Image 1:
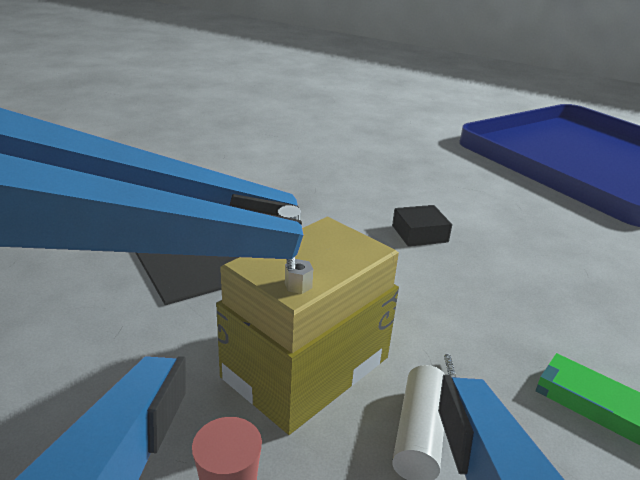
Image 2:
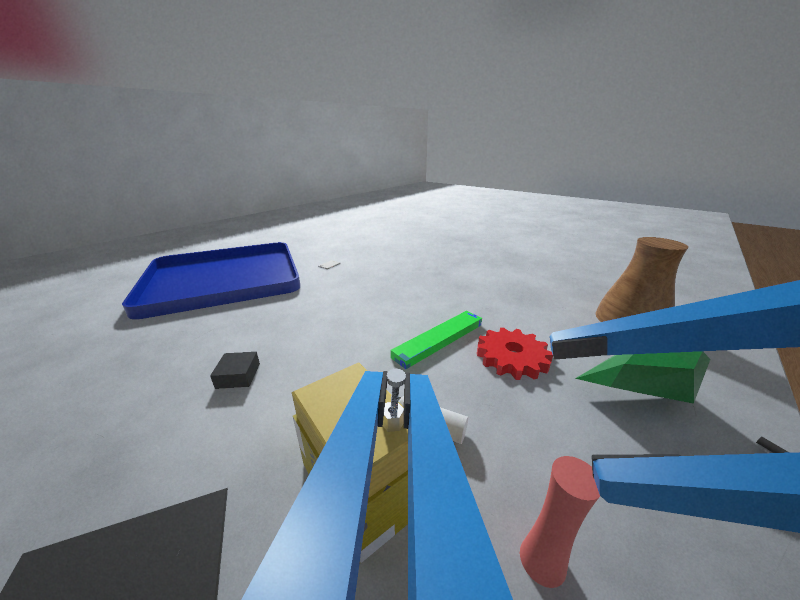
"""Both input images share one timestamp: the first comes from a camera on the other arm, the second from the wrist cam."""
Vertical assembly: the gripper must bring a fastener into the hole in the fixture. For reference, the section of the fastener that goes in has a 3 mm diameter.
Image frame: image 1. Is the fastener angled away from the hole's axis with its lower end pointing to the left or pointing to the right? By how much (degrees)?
Right, 3°
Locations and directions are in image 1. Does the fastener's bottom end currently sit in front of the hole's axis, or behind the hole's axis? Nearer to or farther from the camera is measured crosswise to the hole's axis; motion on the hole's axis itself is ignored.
In front
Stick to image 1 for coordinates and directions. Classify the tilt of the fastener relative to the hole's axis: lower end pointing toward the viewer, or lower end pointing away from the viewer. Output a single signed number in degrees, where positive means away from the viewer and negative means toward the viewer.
+4
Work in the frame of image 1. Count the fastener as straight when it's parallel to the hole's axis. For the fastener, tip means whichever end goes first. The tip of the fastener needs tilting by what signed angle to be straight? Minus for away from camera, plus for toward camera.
+4°
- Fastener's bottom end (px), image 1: (290, 267)
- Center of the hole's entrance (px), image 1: (299, 266)
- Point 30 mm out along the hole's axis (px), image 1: (302, 185)
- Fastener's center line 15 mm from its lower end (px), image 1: (289, 230)
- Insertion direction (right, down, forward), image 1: [-0.06, 0.85, 0.52]
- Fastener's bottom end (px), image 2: (393, 415)
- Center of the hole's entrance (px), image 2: (392, 409)
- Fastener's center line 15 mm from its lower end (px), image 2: (395, 388)
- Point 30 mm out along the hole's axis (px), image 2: (391, 351)
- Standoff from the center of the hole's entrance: 0.3 mm
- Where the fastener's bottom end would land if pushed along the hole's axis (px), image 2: (393, 415)
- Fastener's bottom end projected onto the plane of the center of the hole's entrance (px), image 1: (290, 268)
